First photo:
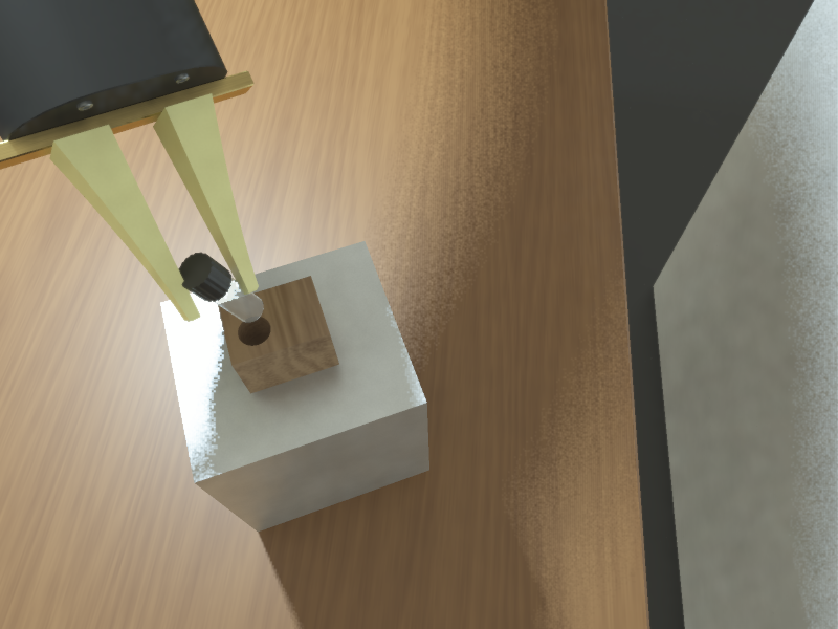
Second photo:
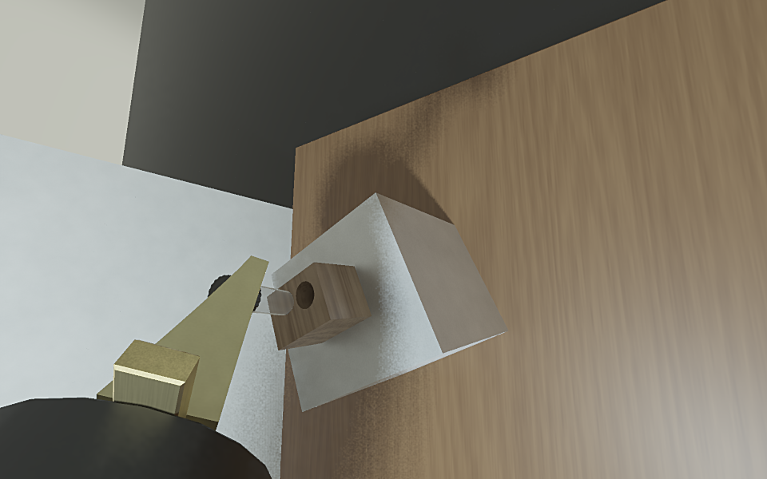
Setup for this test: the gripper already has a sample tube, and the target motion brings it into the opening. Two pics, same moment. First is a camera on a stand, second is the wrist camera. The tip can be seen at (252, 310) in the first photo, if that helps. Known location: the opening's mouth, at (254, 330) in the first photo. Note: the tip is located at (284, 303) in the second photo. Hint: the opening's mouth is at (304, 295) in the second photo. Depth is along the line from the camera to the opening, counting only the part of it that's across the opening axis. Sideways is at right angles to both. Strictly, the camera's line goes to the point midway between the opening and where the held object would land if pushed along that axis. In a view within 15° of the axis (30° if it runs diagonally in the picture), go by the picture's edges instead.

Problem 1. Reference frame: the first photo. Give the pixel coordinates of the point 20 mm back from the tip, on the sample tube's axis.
(225, 291)
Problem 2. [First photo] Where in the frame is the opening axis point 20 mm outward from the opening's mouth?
(242, 308)
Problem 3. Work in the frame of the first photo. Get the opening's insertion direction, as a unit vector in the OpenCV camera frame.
[0.02, 0.48, 0.88]
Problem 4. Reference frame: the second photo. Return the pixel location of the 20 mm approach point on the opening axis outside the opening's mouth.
(272, 295)
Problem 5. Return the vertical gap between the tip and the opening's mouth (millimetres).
11.8
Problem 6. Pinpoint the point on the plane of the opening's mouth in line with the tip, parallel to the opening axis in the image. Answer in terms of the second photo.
(303, 302)
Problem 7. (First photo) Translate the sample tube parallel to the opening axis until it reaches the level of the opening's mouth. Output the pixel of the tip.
(258, 323)
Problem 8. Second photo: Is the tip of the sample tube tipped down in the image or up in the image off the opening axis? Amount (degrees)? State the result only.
6 deg down
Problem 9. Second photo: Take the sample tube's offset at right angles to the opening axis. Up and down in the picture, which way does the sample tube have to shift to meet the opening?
Up
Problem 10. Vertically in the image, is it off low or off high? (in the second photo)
Low
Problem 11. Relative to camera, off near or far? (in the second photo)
Far
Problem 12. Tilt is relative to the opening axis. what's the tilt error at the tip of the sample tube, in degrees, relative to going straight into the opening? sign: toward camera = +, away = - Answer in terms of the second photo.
-17°
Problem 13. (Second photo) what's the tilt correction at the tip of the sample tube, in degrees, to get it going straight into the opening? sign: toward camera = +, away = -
+17°
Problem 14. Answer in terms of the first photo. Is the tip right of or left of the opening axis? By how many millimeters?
3.2 mm right
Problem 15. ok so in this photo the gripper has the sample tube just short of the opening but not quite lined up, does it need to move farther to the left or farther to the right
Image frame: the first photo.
farther to the left
